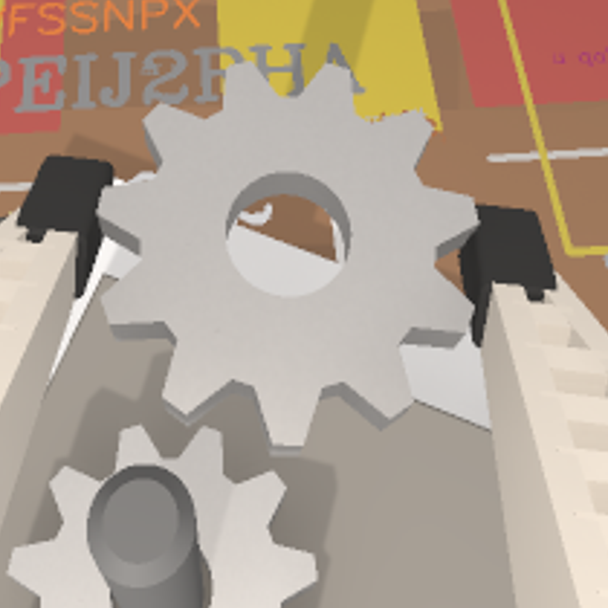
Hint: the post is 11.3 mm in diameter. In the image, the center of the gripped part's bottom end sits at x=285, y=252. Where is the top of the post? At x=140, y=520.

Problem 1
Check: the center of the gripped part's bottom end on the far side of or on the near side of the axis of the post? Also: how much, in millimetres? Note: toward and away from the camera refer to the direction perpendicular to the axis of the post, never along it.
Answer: Far side, 26.3 mm
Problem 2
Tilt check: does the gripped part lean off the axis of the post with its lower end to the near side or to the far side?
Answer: Far side
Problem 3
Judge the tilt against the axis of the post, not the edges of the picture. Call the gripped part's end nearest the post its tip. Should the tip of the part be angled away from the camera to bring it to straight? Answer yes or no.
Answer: no
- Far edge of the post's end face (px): x=141, y=478
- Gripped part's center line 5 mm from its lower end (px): x=287, y=239
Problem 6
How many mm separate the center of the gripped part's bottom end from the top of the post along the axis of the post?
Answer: Hard to tell from nearly end-on: roughly 0 to 9 mm. A side view would help.
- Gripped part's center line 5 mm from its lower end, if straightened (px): x=287, y=235
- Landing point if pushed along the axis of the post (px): x=284, y=263
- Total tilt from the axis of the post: 5°
